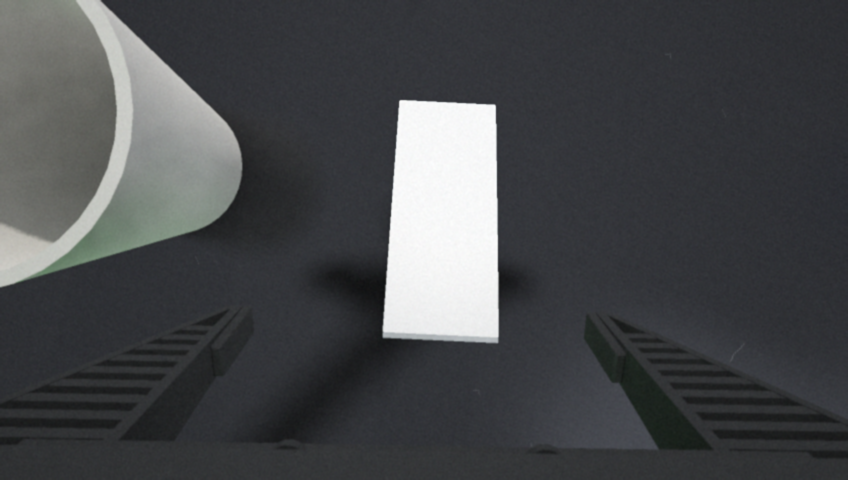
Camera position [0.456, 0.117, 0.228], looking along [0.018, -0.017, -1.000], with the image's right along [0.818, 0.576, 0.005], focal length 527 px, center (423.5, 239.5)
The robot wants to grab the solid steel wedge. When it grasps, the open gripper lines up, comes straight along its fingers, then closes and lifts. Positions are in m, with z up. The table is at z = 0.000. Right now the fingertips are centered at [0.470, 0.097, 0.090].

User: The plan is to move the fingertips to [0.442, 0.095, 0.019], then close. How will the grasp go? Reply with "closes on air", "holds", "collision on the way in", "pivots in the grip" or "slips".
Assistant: collision on the way in

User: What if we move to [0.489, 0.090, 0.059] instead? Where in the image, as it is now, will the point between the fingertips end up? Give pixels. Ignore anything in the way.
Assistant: [455, 355]

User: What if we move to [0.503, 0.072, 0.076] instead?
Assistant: [461, 446]

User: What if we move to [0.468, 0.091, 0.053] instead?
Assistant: [404, 312]

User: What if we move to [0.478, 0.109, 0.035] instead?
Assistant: [456, 278]

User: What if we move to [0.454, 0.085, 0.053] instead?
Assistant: [359, 302]

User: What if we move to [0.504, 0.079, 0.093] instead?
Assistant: [486, 455]

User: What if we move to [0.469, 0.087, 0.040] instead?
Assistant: [402, 317]
